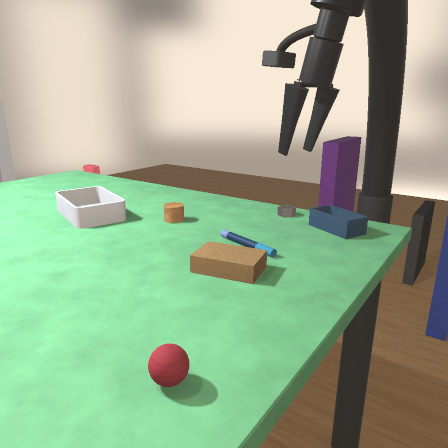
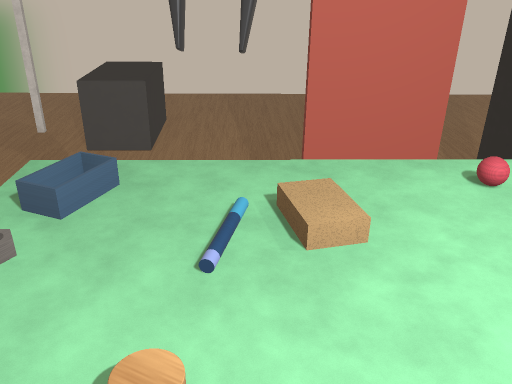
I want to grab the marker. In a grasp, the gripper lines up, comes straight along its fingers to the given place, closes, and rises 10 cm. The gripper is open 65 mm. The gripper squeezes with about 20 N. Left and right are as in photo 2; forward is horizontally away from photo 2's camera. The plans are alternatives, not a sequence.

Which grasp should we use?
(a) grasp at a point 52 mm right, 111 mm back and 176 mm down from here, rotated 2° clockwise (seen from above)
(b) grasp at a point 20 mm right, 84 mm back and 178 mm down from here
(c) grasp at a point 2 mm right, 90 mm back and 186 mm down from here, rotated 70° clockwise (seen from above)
(b)

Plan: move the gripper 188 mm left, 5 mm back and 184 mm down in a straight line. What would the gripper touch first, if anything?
The tray

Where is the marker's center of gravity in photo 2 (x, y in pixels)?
[226, 230]

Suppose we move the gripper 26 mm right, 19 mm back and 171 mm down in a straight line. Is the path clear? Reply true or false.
true

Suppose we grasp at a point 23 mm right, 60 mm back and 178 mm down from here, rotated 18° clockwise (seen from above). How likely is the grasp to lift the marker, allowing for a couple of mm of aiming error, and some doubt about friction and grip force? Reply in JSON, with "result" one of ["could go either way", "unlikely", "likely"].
{"result": "could go either way"}

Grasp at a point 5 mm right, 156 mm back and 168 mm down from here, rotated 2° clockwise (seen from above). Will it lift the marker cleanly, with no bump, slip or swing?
No

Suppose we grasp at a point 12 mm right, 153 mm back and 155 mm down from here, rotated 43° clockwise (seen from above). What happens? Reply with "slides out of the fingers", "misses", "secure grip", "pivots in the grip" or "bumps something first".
misses

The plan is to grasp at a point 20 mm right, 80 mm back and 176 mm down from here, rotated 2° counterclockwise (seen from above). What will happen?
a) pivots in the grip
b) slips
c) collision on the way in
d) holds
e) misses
d

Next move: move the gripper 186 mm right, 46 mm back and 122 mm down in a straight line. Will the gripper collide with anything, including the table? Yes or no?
No

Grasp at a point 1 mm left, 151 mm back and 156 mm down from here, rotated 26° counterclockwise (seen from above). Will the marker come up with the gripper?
No.
